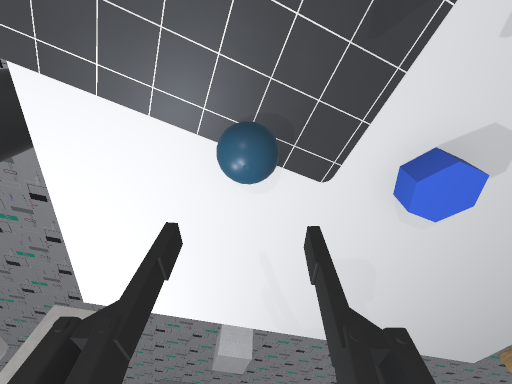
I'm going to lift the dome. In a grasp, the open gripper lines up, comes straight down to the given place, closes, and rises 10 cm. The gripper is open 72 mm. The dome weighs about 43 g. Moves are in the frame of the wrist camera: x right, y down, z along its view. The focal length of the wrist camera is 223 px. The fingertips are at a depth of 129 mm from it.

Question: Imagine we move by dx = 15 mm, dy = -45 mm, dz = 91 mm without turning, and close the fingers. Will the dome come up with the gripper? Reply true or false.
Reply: false
